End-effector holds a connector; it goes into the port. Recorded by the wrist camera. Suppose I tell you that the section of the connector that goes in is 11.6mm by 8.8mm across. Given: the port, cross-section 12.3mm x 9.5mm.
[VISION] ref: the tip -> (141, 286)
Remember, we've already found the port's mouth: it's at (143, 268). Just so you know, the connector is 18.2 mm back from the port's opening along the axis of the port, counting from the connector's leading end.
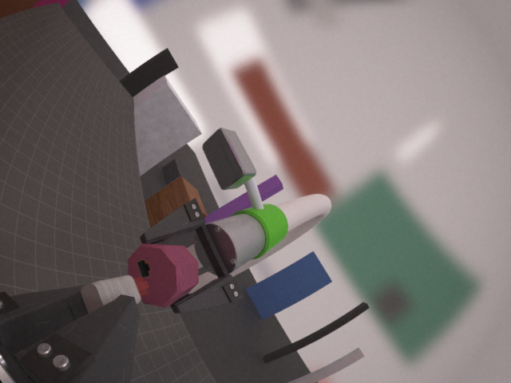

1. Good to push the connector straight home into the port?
No. Move the connector 11.4 mm toward the top of the picture and 7.7 mm away from the viewer. Then slide it straight in.

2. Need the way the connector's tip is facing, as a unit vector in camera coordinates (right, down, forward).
[-0.01, 0.24, 0.97]

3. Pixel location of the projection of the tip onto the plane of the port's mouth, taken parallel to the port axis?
(155, 282)

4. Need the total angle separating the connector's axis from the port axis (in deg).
2°
